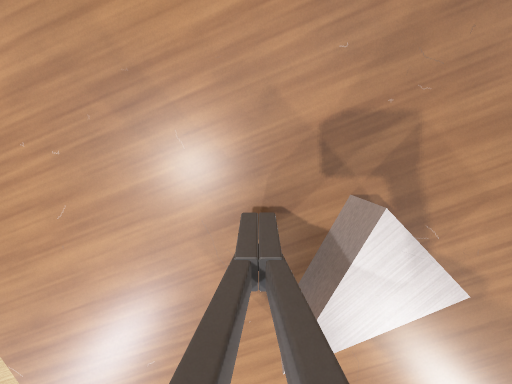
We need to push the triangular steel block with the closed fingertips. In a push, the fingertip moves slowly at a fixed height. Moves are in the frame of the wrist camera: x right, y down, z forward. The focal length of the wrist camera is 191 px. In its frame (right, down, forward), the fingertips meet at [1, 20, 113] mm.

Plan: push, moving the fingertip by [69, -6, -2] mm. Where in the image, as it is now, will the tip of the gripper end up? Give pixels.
[376, 216]

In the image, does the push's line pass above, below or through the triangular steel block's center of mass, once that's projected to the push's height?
Above it

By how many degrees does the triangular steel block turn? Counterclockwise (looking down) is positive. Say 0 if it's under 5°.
-33

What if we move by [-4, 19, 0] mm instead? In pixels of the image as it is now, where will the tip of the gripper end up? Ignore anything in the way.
[251, 259]

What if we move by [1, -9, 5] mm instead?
[259, 210]

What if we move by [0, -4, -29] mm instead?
[259, 228]

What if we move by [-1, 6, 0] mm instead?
[256, 236]
